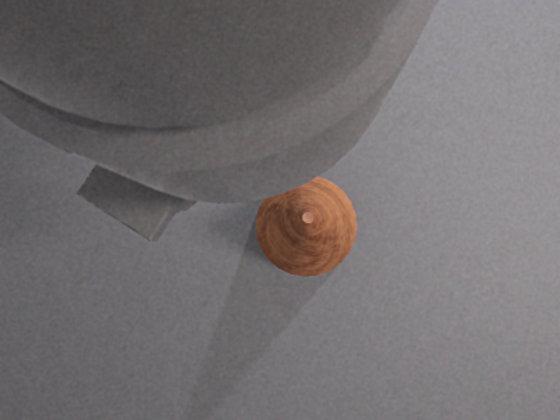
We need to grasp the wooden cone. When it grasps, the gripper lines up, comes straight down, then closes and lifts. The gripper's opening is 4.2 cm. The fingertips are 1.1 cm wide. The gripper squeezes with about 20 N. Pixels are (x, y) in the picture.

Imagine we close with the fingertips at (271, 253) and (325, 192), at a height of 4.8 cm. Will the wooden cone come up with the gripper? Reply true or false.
true
